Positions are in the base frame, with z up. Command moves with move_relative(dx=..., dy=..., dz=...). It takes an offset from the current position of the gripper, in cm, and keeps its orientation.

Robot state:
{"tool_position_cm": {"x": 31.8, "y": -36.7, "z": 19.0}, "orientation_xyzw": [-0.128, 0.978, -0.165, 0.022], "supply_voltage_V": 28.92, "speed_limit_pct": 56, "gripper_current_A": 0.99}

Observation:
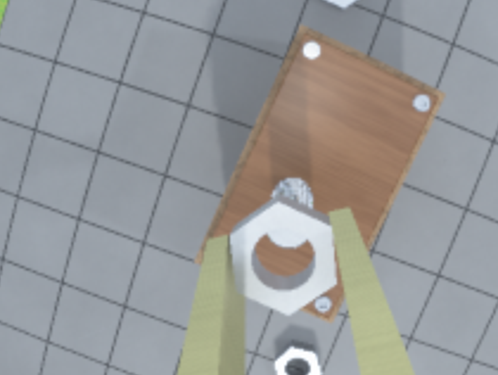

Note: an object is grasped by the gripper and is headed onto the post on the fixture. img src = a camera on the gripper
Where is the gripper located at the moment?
{"x": 31.8, "y": -36.7, "z": 19.0}
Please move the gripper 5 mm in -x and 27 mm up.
move_relative(dx=-0.5, dy=0.0, dz=2.7)
